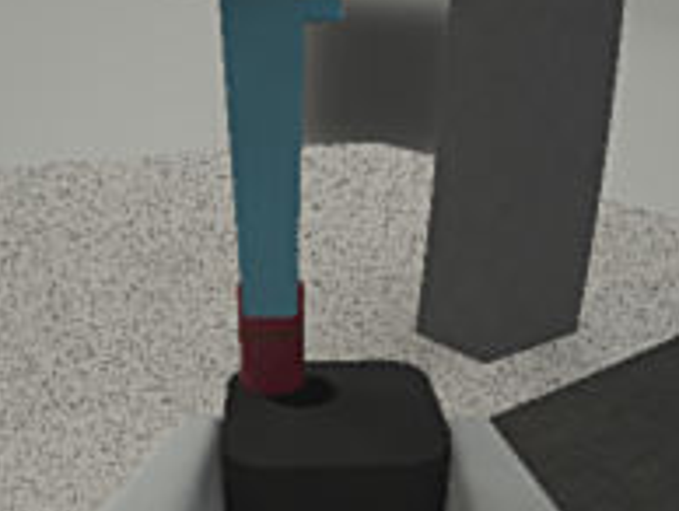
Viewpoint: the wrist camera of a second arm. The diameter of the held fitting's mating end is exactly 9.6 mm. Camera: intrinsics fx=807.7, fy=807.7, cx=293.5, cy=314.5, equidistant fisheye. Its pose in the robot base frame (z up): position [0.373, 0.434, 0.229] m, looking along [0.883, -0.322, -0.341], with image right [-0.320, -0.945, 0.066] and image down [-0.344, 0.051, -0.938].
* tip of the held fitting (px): [272, 381]
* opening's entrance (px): [301, 389]
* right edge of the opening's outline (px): [338, 388]
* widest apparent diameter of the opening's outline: 74 px
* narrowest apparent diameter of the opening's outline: 32 px
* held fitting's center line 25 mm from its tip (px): [268, 216]
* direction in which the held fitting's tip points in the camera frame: [0.02, 0.93, 0.36]
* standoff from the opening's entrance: 0.8 mm
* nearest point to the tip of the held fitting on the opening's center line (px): [301, 384]
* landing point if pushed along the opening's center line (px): [273, 385]
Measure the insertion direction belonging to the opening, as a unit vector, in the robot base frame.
[-0.01, -0.08, -1.00]
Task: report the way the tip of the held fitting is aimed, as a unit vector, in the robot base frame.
[-0.01, -0.08, -1.00]
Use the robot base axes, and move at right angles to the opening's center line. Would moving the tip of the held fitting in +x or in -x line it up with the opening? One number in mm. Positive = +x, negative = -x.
-2.6
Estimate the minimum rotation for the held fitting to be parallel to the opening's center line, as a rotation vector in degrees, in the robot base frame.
[0, 0, 0]
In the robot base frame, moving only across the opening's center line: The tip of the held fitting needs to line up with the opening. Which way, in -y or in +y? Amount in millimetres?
-y, 3.6 mm
